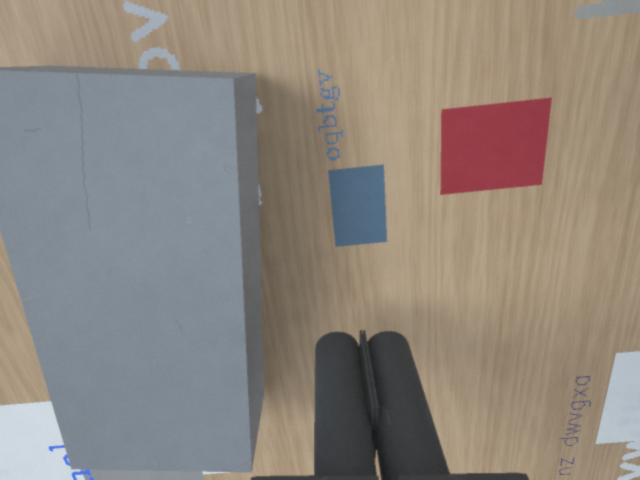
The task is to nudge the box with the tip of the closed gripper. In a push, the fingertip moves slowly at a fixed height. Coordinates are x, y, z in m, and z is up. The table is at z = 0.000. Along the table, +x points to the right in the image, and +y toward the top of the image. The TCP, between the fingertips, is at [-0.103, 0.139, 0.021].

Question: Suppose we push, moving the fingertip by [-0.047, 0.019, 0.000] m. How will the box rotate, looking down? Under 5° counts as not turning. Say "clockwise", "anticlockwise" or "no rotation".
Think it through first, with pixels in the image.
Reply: The push goes from [361, 357] to [193, 302].
In the image, it goes mostly left.
The center of mass is at [157, 283]. Projected to the push's height, it's at [150, 293].
The push's line passes through the center of mass.
Pushing left, through the center of mass, slides it with almost no turn.
Answer: no rotation

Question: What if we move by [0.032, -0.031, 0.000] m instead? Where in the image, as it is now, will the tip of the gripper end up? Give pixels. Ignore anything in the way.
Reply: [455, 433]

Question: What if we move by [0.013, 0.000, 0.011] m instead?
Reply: [414, 383]
